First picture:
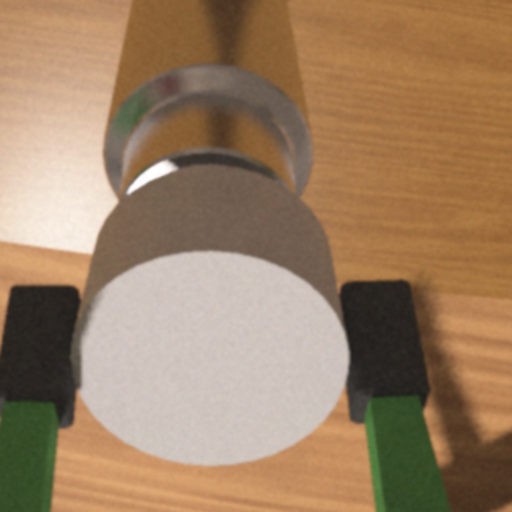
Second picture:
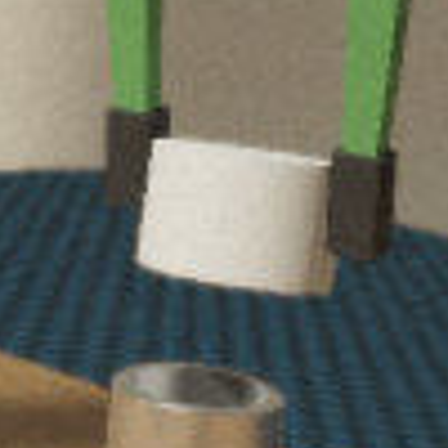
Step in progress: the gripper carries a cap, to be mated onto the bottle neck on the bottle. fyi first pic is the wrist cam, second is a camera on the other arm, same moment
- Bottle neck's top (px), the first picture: (207, 228)
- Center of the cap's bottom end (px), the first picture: (212, 271)
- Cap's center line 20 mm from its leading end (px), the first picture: (209, 366)
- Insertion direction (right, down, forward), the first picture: [0.01, -0.48, 0.88]
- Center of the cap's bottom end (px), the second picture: (234, 275)
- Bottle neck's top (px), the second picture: (199, 386)
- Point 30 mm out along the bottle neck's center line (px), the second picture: (221, 206)
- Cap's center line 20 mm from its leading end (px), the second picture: (252, 154)
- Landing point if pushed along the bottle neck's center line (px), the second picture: (221, 381)
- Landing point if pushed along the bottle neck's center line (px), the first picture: (212, 196)
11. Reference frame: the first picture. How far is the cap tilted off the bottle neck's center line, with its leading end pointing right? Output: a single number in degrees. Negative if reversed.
+1
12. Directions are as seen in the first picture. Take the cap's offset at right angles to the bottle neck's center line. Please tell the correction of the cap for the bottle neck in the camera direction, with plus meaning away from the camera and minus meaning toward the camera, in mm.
+6.0 mm
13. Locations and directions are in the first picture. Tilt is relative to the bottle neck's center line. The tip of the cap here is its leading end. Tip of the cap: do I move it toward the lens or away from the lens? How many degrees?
Toward the lens, 5°
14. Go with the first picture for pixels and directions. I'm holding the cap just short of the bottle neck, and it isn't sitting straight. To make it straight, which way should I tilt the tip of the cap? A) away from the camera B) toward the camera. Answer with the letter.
B
